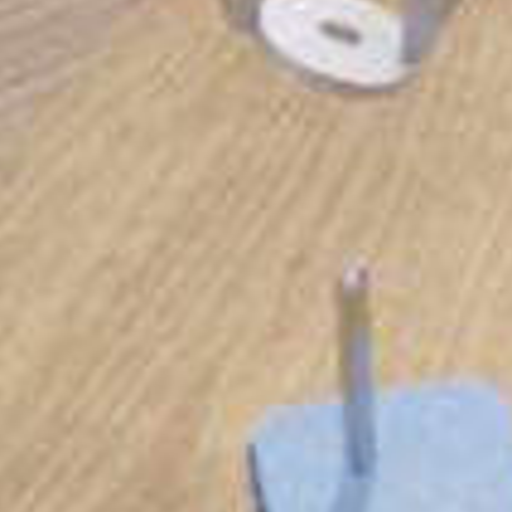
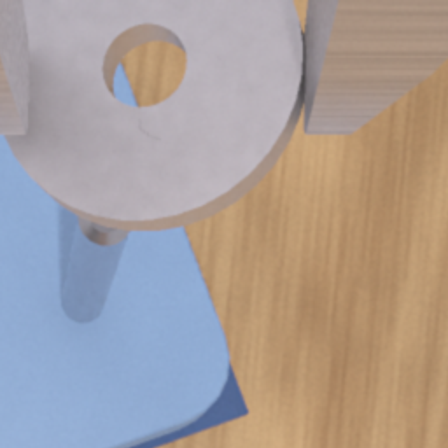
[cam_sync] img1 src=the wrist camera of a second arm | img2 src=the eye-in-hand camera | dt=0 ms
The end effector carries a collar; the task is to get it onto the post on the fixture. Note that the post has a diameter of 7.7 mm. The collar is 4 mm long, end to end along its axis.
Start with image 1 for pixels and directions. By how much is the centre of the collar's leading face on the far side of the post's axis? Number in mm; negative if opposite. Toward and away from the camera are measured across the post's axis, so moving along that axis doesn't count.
0.4
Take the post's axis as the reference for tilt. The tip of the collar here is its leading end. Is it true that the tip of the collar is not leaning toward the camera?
Yes
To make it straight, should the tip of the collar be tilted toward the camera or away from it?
The tip should be tilted 5° toward the camera.
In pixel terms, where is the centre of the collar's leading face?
[334, 51]
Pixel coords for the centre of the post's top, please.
[350, 268]
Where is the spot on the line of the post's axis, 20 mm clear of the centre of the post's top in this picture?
[346, 185]
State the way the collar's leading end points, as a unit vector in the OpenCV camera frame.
[-0.29, 0.79, 0.54]
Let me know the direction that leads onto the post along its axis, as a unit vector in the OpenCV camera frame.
[0.04, 0.86, 0.50]
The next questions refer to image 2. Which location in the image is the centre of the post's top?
[106, 216]
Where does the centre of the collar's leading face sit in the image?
[154, 81]
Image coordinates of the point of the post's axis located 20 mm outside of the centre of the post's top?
[118, 170]
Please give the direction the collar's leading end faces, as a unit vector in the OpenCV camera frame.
[0.21, 0.11, 0.97]
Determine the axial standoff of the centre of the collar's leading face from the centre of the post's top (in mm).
50.0
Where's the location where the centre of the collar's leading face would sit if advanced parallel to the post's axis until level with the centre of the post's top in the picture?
[113, 217]
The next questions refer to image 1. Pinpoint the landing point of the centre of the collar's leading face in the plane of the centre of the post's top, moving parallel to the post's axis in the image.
[345, 267]
